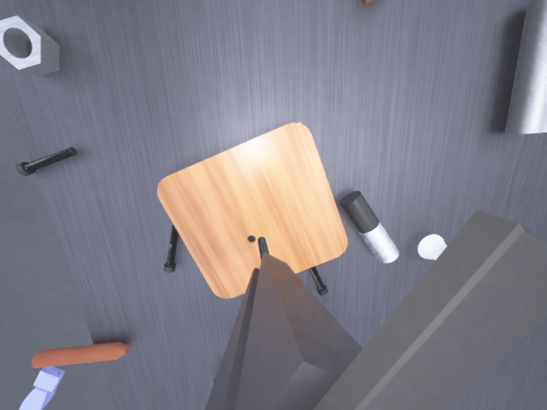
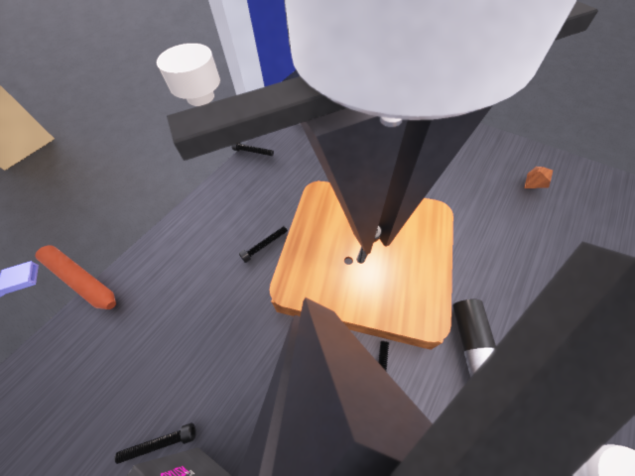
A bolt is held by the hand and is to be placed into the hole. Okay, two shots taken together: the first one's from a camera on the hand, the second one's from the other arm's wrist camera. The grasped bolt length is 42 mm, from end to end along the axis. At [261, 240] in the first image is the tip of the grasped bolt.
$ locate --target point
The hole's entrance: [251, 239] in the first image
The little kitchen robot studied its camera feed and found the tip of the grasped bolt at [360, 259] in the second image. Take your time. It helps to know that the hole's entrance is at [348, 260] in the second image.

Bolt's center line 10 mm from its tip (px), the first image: [263, 246]
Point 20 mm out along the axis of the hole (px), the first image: [250, 251]
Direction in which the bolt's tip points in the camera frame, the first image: [-0.15, -0.31, 0.94]
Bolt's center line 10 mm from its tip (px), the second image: [363, 253]
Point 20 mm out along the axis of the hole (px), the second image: [350, 246]
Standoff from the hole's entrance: 0.007 m
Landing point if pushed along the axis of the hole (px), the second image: [359, 264]
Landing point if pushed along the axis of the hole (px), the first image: [261, 236]
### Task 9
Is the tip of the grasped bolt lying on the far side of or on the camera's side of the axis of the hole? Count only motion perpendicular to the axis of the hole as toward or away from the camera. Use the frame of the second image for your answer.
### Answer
Camera's side
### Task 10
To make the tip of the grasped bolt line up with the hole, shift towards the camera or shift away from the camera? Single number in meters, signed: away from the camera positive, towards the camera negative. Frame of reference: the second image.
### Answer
0.001
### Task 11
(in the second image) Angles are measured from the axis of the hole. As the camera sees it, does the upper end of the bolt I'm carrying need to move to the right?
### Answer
No
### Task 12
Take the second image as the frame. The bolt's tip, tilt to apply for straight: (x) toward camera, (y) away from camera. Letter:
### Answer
x
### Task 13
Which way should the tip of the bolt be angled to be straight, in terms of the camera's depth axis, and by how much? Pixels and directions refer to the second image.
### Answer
Toward the camera, 5°
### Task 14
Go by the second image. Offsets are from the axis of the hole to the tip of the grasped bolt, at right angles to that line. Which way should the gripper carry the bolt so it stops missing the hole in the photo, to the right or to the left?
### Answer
It should carry it to the left.
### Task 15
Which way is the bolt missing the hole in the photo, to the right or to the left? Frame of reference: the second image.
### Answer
It's missing it to the right.
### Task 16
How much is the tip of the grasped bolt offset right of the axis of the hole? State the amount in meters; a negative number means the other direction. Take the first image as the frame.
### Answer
0.007
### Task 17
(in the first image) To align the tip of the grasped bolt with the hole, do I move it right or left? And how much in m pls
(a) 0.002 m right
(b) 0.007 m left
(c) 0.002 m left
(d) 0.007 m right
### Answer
b
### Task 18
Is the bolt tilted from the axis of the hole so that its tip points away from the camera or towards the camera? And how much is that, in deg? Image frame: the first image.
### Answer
2 degrees towards
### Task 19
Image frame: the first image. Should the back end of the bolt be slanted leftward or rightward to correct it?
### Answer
It should be slanted leftward.
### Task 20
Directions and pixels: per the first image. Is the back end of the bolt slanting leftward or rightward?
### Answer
It slants rightward.
